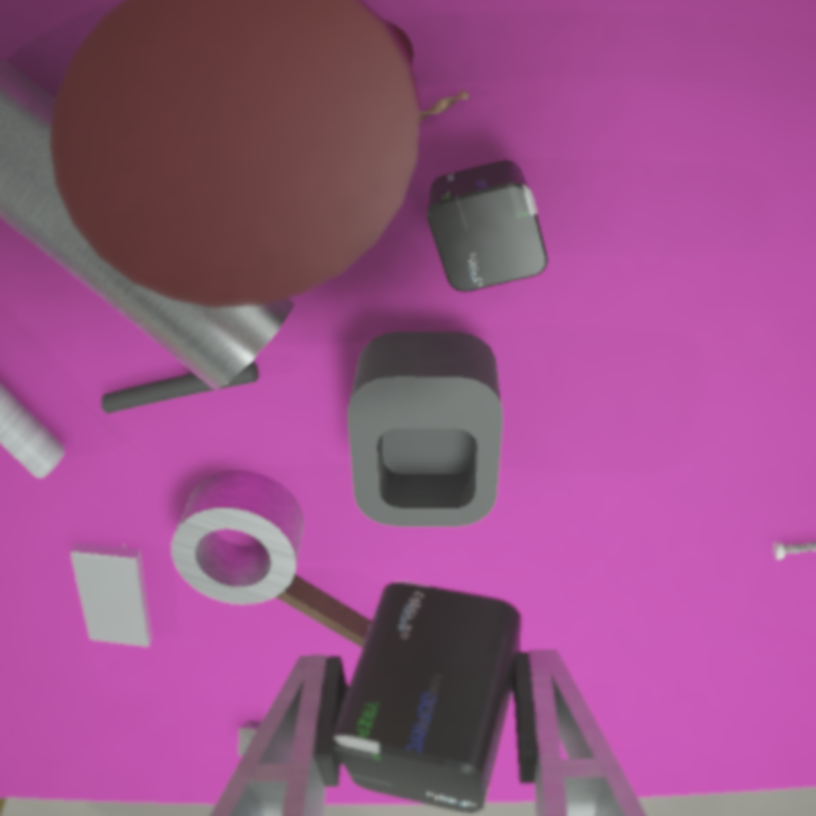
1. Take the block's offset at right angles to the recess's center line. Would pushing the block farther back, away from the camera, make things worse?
No
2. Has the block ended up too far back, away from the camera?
No
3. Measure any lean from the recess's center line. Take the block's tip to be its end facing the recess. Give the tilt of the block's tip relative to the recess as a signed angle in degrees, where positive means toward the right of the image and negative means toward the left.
+14°
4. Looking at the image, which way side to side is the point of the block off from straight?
Right
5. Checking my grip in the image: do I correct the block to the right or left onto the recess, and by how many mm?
Left, 6.1 mm
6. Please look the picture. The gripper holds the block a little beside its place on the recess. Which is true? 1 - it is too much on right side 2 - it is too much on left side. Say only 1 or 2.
1
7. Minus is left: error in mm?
6.1 mm
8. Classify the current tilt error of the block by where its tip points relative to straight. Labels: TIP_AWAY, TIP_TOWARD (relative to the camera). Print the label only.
TIP_TOWARD
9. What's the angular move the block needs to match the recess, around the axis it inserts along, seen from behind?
3 degrees clockwise
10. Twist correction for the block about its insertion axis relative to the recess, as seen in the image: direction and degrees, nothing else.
clockwise 3°
